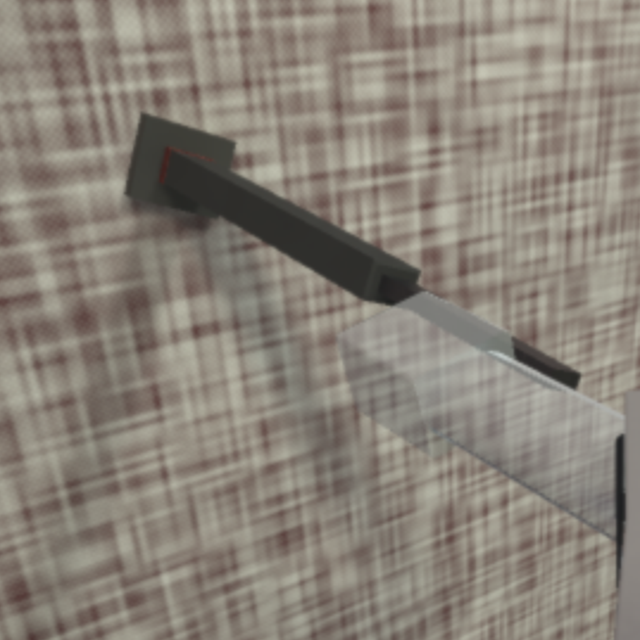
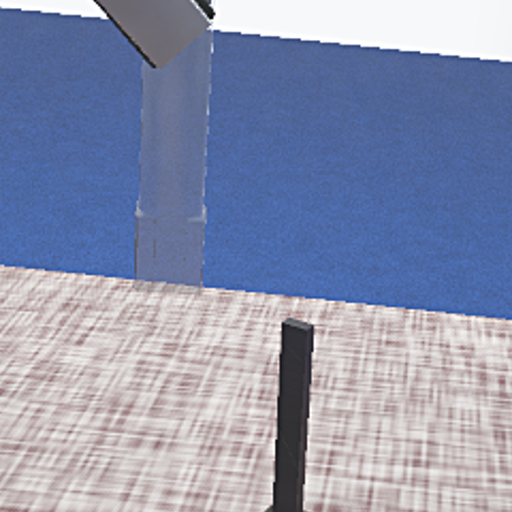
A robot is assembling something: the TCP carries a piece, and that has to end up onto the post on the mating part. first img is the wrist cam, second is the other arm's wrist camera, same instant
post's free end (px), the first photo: (564, 381)
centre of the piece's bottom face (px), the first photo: (391, 350)
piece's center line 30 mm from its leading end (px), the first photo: (543, 434)
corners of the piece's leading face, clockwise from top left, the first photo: (332, 334), (426, 288), (443, 364), (355, 412)
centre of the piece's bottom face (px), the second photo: (168, 283)
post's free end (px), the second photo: (298, 323)
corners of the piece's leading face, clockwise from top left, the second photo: (136, 271), (201, 276), (201, 295), (133, 291)
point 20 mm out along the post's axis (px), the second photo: (303, 233)
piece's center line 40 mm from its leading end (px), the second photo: (175, 100)
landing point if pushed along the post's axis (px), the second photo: (168, 285)
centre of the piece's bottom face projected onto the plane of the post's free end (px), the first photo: (389, 349)

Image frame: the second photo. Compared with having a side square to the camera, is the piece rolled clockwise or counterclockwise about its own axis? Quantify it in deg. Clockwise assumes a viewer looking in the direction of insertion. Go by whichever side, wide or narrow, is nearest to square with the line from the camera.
clockwise, 1.0°

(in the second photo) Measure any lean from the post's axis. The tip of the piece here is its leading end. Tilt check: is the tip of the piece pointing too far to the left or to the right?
left

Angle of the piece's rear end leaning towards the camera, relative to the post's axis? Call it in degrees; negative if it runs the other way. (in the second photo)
-0.7

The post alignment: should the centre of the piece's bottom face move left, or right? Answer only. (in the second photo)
right

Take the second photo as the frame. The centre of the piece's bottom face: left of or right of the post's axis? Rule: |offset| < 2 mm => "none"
left

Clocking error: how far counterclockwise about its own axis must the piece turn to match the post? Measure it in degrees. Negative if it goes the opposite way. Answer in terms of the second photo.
-33.7

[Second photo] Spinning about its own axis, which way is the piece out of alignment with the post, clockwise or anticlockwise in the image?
It's out anticlockwise.

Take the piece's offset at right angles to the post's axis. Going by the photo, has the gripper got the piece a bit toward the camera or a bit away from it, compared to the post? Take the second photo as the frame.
A bit away from the camera, 17.8 mm.

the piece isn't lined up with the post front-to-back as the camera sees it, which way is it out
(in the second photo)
back, away from the camera
